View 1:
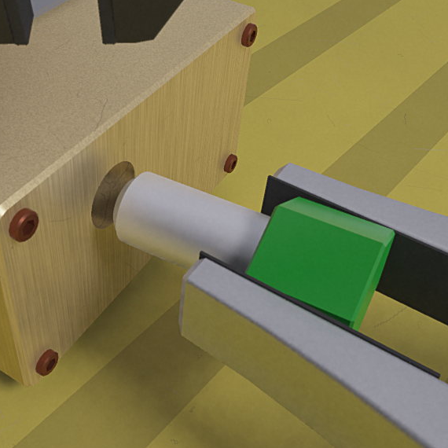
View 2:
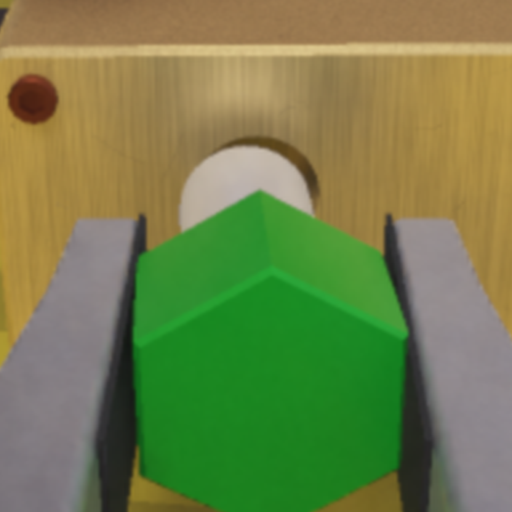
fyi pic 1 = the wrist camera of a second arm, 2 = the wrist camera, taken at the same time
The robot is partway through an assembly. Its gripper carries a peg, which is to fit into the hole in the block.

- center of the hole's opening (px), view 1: (113, 195)
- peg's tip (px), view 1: (128, 203)
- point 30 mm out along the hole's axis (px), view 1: (250, 260)
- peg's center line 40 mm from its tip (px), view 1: (330, 284)
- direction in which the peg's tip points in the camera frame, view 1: [-0.86, -0.34, 0.38]
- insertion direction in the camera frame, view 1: [-0.84, -0.40, 0.37]
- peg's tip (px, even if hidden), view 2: (244, 201)
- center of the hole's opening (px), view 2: (256, 194)
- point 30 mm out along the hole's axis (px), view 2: (264, 323)
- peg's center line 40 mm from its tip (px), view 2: (267, 372)
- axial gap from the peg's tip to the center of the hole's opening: 4 mm
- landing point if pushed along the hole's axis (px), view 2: (243, 184)
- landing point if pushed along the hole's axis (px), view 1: (109, 194)
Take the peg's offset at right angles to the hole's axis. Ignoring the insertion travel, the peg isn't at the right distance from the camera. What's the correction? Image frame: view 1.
Move it farther from the camera.
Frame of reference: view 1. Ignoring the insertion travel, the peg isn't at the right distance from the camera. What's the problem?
It's too close to the camera.
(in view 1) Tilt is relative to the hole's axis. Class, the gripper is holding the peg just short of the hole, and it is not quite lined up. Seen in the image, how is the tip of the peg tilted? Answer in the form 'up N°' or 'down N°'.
down 3°
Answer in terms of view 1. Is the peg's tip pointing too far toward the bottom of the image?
Yes
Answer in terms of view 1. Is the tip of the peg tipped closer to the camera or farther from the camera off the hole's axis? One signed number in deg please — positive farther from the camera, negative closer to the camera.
1
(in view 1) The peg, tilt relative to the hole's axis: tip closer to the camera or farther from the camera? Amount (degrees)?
farther, 1 deg
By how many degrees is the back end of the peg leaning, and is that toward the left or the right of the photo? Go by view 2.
2°, toward the right.
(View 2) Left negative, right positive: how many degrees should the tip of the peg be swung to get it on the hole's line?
2°
